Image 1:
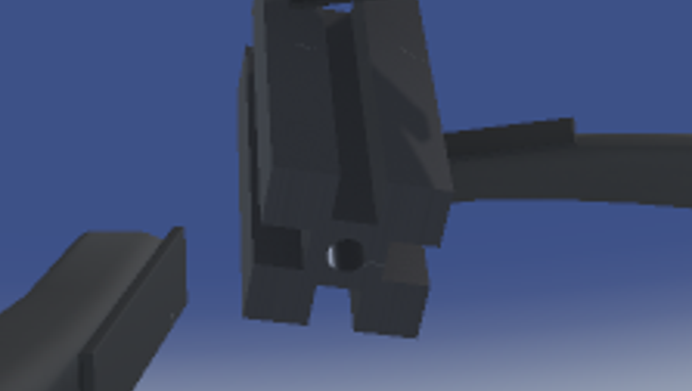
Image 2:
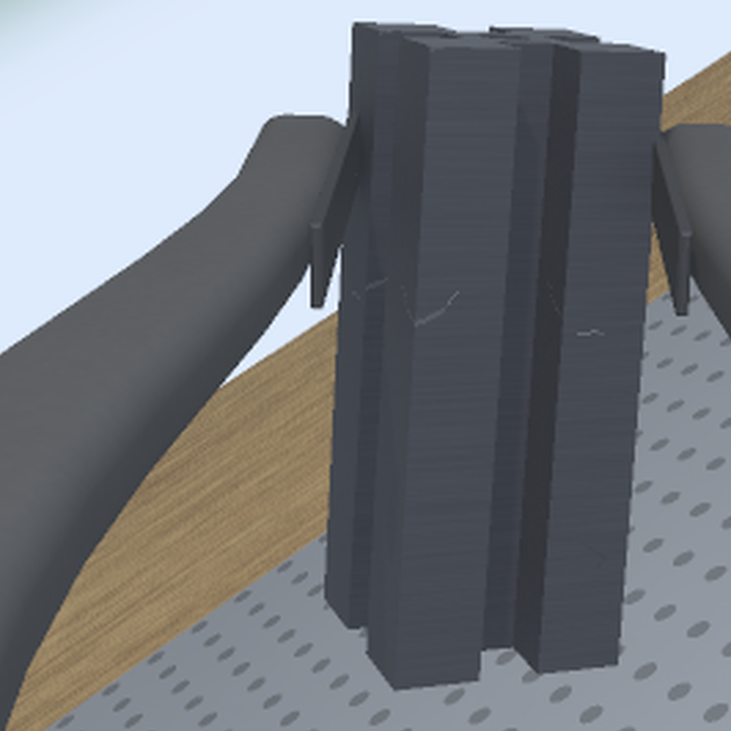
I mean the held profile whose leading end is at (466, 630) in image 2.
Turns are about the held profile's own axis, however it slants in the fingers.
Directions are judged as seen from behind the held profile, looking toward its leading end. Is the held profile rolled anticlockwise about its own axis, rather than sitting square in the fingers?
Yes
